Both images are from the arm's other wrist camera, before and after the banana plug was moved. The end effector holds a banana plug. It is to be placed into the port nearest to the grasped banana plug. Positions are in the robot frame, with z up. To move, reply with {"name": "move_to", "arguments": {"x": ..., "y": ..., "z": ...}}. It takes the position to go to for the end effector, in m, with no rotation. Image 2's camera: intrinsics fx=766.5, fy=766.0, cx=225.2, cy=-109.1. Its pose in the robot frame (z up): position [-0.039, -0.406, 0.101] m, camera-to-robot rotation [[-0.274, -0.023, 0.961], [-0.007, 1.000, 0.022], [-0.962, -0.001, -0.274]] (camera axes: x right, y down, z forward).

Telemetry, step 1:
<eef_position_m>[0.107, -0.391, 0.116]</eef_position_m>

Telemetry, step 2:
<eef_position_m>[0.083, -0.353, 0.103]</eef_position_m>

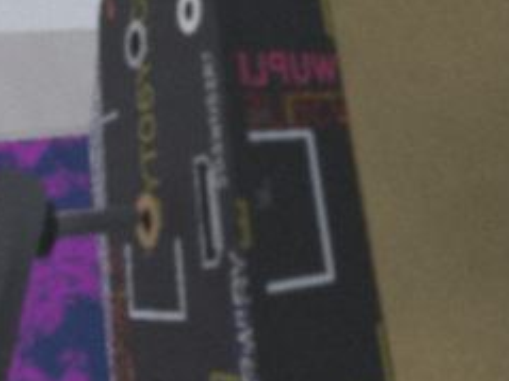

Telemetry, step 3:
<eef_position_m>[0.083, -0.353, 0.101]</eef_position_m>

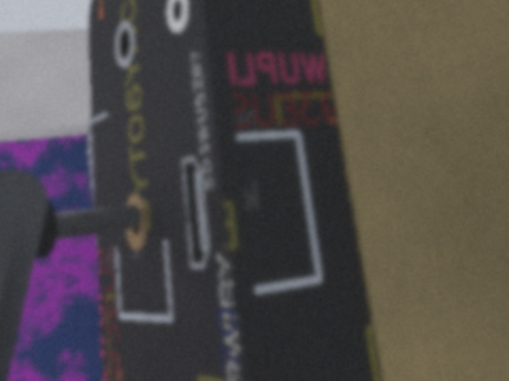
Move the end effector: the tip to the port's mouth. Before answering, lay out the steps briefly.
Now at [0.083, -0.353, 0.101]
Move by [0.002, 0.002, 0.000]
x: 0.083 + 0.002 = 0.085
y: -0.353 + 0.002 = -0.351
z: 0.101 + 0.000 = 0.101
So: {"name": "move_to", "arguments": {"x": 0.085, "y": -0.351, "z": 0.101}}

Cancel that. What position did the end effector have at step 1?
[0.107, -0.391, 0.116]

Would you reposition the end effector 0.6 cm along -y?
{"name": "move_to", "arguments": {"x": 0.083, "y": -0.359, "z": 0.101}}
